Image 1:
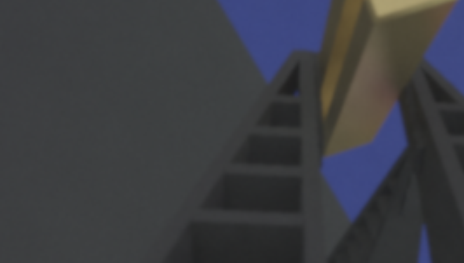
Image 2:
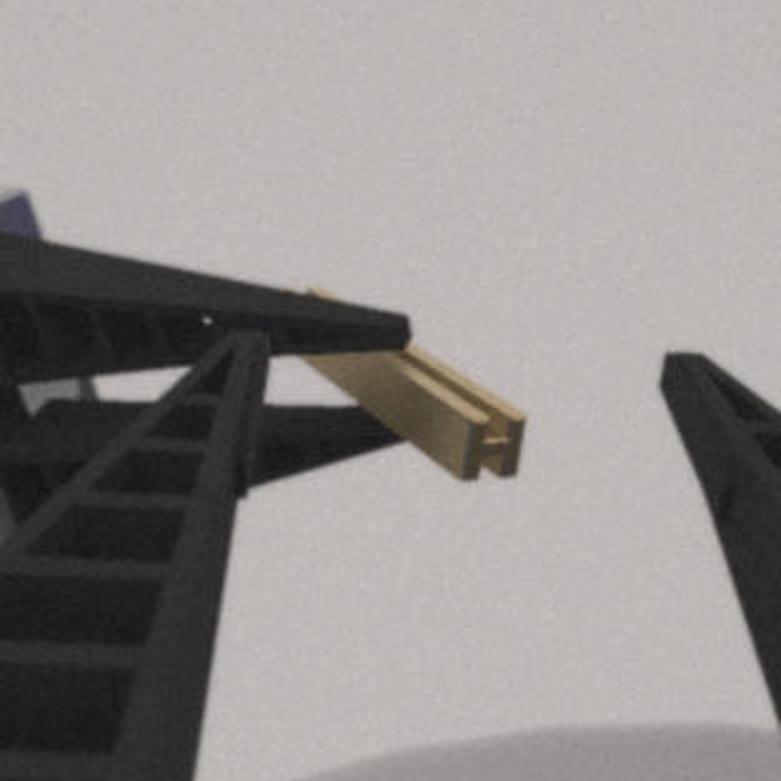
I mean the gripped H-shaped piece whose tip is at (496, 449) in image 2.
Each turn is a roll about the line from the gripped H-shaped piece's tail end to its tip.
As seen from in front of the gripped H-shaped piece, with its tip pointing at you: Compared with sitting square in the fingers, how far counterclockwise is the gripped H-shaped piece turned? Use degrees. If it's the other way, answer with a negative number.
-21
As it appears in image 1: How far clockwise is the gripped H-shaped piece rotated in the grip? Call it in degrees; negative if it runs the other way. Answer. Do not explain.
-21
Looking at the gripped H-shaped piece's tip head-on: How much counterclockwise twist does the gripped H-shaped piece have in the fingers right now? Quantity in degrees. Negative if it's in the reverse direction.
-21
